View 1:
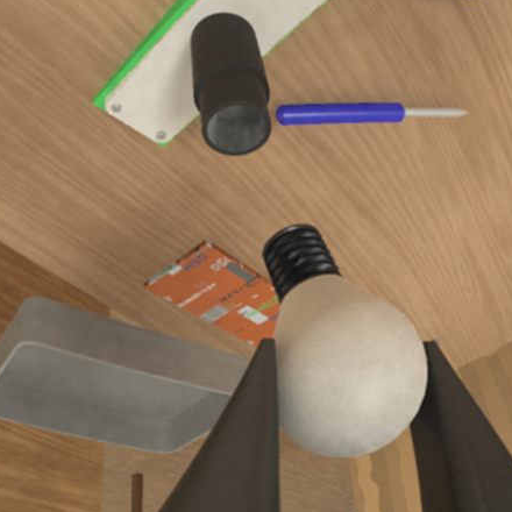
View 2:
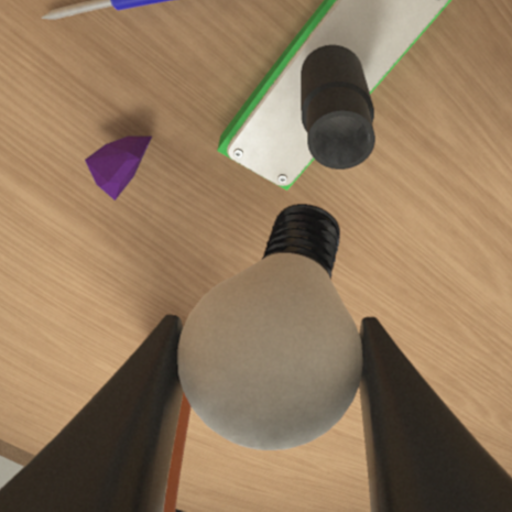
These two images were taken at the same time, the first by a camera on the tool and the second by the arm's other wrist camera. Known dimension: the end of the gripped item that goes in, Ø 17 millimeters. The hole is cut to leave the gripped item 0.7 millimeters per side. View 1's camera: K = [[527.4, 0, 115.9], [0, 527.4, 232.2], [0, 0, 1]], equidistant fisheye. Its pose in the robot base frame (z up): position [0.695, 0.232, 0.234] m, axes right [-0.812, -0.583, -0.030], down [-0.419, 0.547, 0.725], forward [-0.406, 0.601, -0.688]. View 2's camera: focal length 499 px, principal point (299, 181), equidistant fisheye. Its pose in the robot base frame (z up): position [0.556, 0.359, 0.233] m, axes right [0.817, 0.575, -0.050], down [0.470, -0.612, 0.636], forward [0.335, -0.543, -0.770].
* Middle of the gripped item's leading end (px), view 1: (291, 244)
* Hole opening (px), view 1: (236, 129)
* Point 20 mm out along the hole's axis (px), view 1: (242, 174)
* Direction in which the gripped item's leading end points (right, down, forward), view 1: [-0.13, -0.72, 0.68]
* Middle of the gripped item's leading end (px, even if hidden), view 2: (308, 227)
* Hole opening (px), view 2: (341, 141)
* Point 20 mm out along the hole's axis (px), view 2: (346, 176)
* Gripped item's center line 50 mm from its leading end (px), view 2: (255, 410)
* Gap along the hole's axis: 43.5 mm
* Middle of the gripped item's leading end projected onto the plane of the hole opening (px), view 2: (306, 137)
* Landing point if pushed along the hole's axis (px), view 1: (271, 135)

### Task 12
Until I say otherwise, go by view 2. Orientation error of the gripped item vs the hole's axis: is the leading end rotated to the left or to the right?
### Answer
Right

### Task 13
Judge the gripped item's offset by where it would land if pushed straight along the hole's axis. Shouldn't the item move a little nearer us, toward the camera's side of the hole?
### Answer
No

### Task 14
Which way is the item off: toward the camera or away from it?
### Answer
Toward the camera, 2.3 mm.

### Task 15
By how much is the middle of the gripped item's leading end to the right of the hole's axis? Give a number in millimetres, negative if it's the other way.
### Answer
-11.2

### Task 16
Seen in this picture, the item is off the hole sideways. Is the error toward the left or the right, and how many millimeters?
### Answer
Toward the left, 11.2 mm

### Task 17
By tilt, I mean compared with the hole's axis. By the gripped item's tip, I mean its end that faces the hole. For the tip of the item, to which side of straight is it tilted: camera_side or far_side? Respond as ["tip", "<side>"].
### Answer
["tip", "camera_side"]
